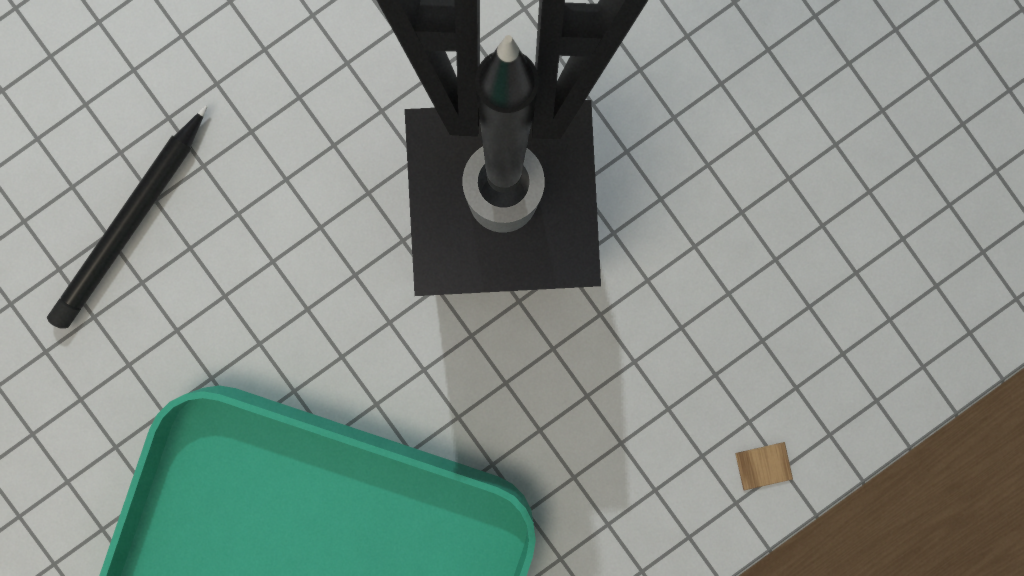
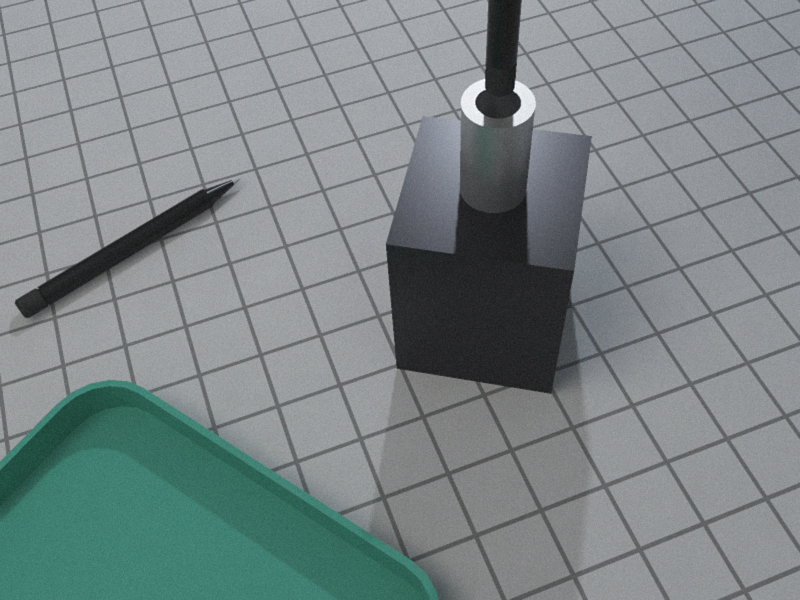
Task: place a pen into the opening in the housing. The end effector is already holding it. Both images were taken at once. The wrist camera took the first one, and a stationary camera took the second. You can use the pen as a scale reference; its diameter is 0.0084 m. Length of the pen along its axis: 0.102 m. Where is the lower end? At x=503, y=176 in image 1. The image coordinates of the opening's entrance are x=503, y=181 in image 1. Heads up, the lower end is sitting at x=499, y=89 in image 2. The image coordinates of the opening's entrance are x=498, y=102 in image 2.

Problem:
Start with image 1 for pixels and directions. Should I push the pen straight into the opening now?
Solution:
Yes. It's lined up and straight, so push it straight in.
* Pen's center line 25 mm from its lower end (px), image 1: x=504, y=158
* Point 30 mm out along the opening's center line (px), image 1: x=504, y=162
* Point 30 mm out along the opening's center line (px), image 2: x=503, y=12
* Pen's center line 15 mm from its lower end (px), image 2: x=502, y=44
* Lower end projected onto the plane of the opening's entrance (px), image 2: x=498, y=100
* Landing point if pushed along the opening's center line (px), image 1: x=503, y=178

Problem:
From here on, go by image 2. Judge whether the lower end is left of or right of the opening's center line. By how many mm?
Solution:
0.2 mm right
